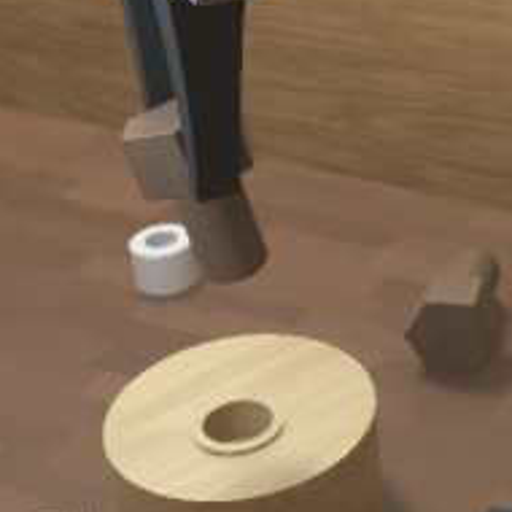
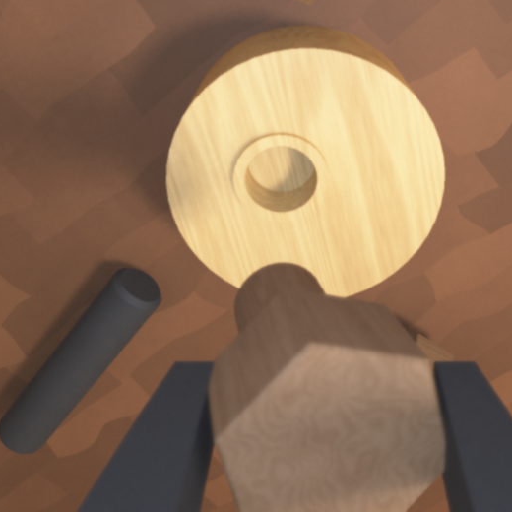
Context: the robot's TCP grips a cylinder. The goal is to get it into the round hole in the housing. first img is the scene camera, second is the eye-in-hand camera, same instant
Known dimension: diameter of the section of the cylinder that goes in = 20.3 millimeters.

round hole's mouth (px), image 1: (237, 421)
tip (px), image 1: (238, 271)
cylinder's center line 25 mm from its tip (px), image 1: (210, 196)
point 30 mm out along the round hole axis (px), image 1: (226, 341)
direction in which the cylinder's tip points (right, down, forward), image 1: [0.27, 0.90, 0.33]
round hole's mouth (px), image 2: (281, 179)
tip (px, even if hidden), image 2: (278, 301)
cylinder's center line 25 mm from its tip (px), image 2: (301, 358)
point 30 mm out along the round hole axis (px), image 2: (279, 226)
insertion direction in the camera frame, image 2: [-0.05, -0.37, 0.93]
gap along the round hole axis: 53 mm
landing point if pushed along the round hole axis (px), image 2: (281, 198)
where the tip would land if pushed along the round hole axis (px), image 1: (257, 415)

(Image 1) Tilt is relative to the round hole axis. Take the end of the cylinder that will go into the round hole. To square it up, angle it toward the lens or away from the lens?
Away from the lens

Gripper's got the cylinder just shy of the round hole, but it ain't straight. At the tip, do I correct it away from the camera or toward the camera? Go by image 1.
Away

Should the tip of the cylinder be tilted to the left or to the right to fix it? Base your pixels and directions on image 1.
The tip should be tilted to the left.

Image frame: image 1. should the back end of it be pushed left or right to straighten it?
right

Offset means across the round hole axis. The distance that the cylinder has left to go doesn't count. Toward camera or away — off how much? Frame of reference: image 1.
1 mm away from the camera.

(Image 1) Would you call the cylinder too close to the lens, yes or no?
No
